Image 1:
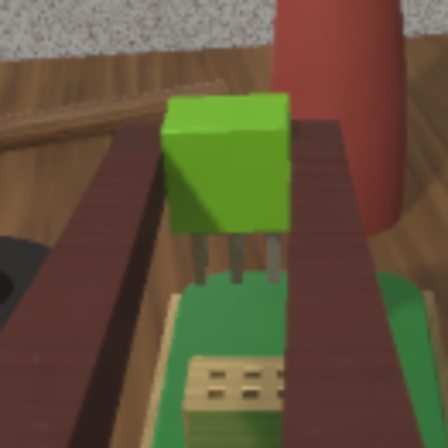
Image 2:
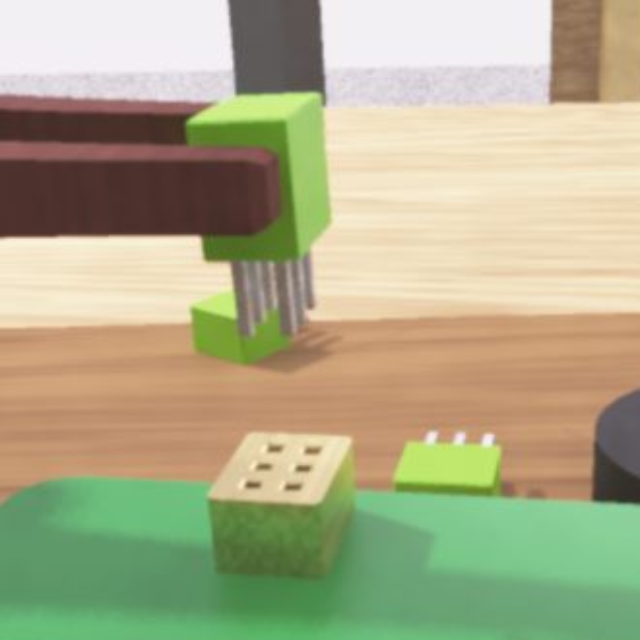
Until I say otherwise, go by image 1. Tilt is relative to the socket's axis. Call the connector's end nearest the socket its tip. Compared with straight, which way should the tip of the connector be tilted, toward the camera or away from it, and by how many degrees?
Toward the camera, 2°
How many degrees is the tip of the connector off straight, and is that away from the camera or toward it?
2°, away from the camera
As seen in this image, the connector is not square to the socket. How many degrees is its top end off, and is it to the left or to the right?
2 degrees, to the left
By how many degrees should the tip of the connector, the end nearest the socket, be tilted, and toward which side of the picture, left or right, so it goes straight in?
2° to the left
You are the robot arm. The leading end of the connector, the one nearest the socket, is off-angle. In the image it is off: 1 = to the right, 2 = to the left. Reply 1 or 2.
1
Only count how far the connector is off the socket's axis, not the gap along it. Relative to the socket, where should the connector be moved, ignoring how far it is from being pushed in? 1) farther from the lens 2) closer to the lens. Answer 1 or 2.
2
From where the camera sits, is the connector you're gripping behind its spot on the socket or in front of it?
Behind
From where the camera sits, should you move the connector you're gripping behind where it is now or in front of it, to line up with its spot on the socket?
In front
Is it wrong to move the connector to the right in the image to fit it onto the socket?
No
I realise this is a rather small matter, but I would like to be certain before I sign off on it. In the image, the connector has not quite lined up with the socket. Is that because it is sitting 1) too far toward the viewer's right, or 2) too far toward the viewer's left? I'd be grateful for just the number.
2
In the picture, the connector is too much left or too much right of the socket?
Too much left
